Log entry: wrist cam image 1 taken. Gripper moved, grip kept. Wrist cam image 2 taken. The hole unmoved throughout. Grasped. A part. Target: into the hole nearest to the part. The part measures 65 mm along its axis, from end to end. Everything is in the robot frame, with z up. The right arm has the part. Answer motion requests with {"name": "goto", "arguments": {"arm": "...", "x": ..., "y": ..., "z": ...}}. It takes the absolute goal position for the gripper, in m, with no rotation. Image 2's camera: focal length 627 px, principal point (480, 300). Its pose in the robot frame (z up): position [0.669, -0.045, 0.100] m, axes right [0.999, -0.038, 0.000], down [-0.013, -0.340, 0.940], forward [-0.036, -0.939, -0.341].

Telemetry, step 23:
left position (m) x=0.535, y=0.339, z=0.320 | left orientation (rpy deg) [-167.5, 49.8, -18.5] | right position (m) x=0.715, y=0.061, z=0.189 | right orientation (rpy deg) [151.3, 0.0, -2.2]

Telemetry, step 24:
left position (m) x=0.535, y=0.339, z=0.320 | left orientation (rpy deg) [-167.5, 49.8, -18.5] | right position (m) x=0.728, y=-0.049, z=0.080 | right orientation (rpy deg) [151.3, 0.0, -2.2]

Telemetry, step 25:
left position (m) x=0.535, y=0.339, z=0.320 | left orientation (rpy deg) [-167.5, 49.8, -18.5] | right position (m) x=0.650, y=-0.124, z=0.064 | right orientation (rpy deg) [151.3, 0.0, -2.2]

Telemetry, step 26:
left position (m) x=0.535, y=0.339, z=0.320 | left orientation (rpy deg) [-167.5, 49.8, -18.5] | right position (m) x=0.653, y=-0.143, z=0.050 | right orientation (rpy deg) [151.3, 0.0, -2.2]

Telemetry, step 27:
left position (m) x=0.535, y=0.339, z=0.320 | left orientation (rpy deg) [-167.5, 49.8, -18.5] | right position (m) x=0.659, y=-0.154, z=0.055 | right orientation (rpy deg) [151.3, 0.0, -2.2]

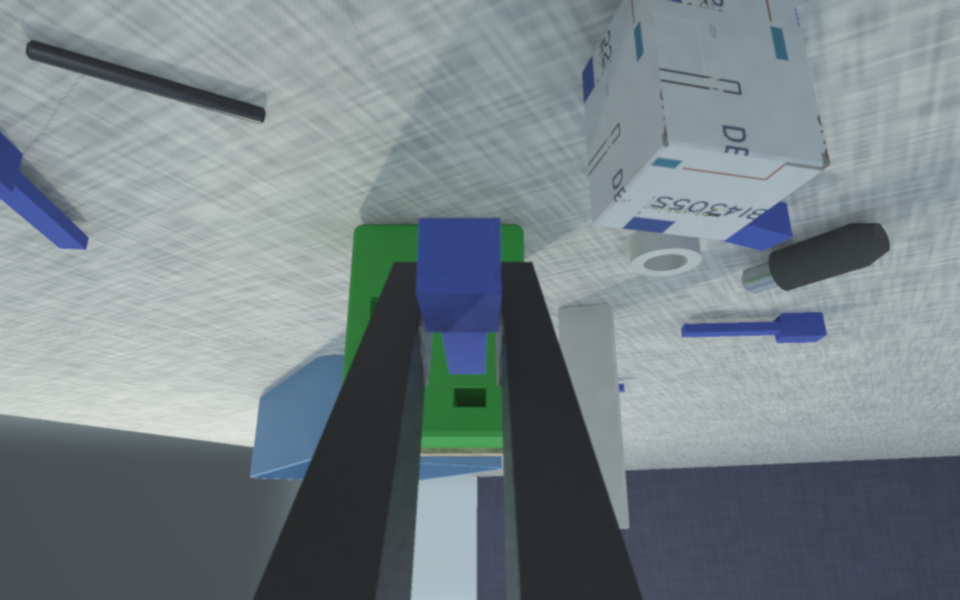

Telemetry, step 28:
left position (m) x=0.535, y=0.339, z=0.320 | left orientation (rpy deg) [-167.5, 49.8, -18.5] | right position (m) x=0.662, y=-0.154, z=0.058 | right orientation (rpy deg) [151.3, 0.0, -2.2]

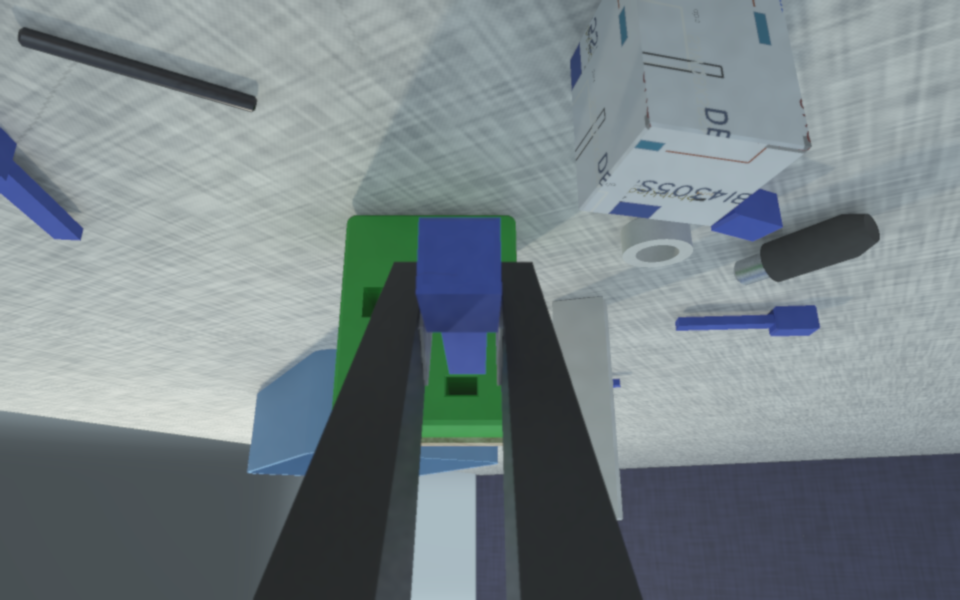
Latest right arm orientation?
[151.3, 0.0, -2.2]

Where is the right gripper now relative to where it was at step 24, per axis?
x=-0.066, y=-0.105, z=-0.022

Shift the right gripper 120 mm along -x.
{"name": "goto", "arguments": {"arm": "right", "x": 0.542, "y": -0.154, "z": 0.058}}
